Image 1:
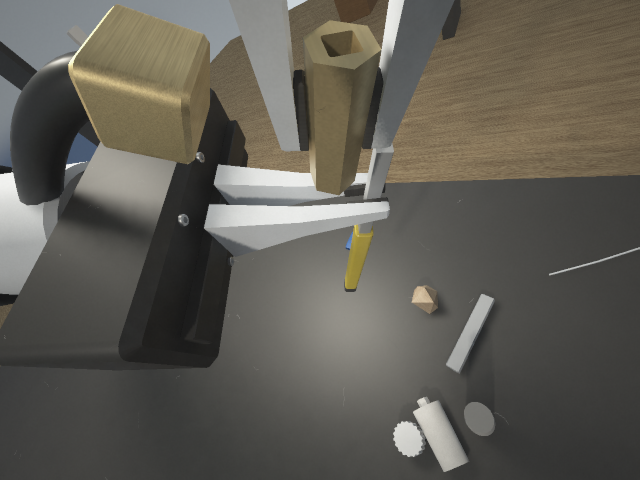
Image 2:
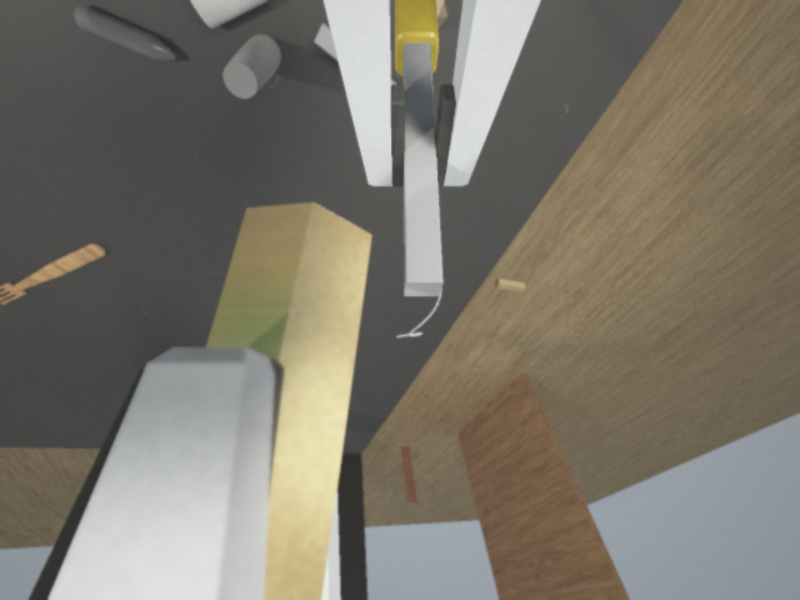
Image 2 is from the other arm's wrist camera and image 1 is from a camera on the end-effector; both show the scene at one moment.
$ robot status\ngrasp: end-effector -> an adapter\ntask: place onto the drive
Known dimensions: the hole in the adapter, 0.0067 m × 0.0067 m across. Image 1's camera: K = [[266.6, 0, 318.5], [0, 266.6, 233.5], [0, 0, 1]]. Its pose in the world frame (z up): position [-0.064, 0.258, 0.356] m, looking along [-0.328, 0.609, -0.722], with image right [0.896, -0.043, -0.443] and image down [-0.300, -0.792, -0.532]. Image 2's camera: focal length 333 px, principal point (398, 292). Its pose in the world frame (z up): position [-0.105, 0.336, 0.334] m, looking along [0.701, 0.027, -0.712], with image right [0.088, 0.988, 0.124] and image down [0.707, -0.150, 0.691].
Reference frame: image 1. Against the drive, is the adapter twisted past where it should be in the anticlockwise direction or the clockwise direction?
anticlockwise
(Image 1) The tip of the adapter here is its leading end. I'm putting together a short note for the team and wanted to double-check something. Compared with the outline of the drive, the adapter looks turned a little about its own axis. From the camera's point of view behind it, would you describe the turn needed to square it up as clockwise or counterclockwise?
Clockwise
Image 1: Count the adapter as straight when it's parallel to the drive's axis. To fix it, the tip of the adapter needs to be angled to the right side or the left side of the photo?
It needs to be angled to the right side.
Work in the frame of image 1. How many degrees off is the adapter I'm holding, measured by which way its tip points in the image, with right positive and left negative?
-2.2°
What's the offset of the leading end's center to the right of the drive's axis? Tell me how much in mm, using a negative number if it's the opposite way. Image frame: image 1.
-16
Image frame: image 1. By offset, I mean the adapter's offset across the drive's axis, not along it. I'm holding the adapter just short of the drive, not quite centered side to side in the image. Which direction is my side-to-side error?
Leftward.
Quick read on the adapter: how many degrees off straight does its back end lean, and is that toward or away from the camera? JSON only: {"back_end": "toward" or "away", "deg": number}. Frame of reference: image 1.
{"back_end": "toward", "deg": 5.1}
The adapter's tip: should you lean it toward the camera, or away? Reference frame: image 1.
toward
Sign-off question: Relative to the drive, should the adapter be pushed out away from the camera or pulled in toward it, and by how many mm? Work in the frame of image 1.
Out away from the camera, 18 mm
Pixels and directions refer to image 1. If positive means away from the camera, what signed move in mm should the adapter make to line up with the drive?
+18 mm
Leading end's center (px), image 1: (332, 177)
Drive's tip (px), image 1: (384, 146)
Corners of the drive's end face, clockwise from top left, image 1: (374, 140), (391, 139), (394, 152), (376, 152)
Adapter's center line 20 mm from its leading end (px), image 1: (335, 132)
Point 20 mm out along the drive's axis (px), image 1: (396, 94)
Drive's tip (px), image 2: (422, 289)
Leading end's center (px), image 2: (311, 236)
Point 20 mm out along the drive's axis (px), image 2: (426, 411)
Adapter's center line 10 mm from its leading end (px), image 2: (294, 317)
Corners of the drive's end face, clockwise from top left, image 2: (404, 282), (443, 282), (439, 296), (404, 296)
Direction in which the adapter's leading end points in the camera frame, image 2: [0.09, -0.94, 0.34]
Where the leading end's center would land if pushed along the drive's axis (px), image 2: (312, 229)
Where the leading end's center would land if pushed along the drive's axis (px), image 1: (332, 178)
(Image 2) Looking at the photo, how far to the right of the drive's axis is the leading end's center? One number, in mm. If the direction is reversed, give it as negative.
-16
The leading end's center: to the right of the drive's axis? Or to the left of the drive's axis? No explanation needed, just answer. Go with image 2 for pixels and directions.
Left
